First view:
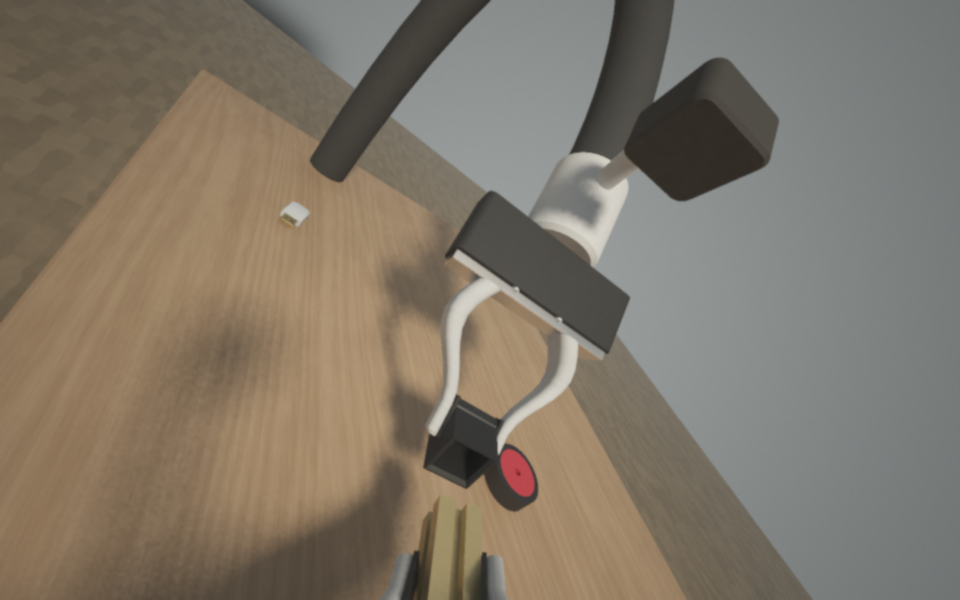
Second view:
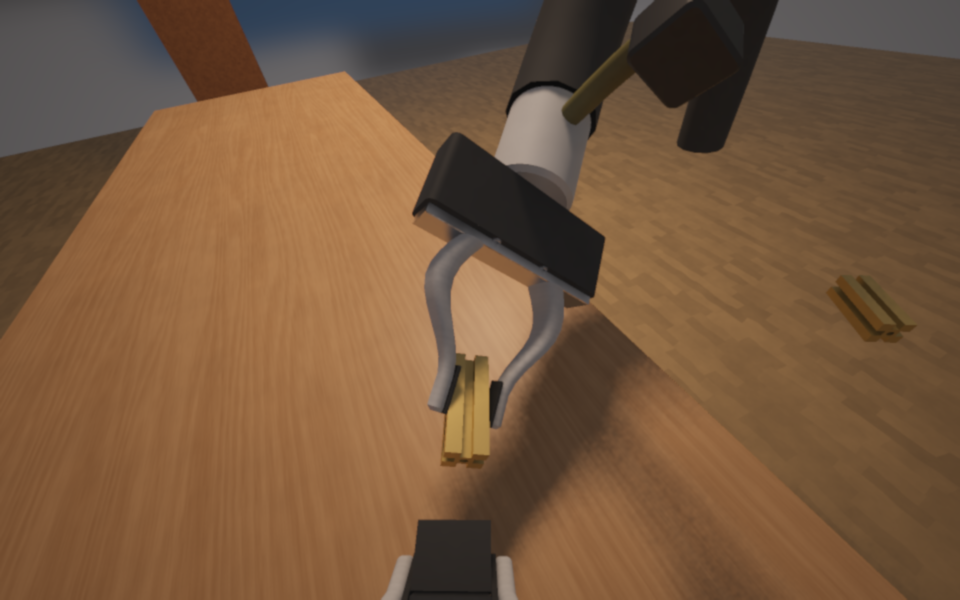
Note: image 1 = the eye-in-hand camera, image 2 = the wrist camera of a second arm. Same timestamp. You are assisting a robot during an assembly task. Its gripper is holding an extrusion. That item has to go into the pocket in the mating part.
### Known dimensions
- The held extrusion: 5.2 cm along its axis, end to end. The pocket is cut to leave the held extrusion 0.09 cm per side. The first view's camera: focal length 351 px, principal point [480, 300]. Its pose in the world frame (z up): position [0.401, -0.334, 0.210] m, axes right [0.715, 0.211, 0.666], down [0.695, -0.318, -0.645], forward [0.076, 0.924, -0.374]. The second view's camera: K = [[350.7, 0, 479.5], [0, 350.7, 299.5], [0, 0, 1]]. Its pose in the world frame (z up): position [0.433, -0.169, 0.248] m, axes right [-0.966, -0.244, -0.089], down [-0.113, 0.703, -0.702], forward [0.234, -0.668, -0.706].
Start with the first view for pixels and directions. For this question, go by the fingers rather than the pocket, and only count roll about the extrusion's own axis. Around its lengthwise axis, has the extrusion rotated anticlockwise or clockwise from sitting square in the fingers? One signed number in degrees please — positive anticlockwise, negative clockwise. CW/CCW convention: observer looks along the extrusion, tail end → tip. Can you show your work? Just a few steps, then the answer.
Across its tip, its midline runs from [431, 507] to [472, 520]
Square in the fingers, that would run from [429, 513] to [474, 514]
So it's rolled about 25° clockwise
So: -25
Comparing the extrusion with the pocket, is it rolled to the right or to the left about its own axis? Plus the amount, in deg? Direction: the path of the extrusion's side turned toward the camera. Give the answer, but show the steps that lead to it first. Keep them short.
Across its tip, its midline runs from [431, 507] to [472, 520]
Matched to the pocket, that would run from [433, 505] to [470, 522]
So it's rolled about 11° to the left
So: Left, 11°
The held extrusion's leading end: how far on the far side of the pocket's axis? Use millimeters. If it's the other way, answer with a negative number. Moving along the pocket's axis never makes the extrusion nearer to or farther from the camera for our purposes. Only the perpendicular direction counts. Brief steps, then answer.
The first view: tip at [452, 514], pocket at [460, 464]
The second view: tip at [463, 460], pocket at [456, 526]
Let g be the gap along the axis, d the offset away from the first view's camera, and s the offset to the right in the first view
s ≈ -2.2 mm
In the first view it looks 20.0 mm out along the axis: 0.78 g + 0.62 d = 20.0
In the second view it looks 25.7 mm out along the axis: 0.99 g - 0.14 d + 0.08 s = 25.7
Solving: g = 26.1 mm, d = -0.5 mm
So: -0.5
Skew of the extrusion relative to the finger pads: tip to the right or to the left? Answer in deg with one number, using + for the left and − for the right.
0
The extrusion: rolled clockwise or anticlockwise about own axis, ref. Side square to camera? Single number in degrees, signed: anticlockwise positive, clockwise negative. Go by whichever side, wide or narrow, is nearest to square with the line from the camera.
-21
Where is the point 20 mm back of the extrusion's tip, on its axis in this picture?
[448, 564]
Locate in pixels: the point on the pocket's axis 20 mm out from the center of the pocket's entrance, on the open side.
[457, 502]
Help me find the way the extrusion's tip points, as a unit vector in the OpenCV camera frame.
[0.01, -0.44, 0.90]
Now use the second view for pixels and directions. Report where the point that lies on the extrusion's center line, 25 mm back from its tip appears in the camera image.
[465, 409]
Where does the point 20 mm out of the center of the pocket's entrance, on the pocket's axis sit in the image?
[458, 474]
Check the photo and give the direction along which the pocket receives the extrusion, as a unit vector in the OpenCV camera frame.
[-0.01, 0.74, -0.67]
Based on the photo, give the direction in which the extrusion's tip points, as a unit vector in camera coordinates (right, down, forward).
[-0.01, 0.74, -0.67]
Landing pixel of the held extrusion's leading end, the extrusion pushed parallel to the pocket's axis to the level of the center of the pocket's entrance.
[461, 527]
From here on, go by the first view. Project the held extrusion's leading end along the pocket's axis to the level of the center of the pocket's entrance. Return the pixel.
[456, 463]
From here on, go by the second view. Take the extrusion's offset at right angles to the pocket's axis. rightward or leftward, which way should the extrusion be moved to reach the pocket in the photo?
leftward
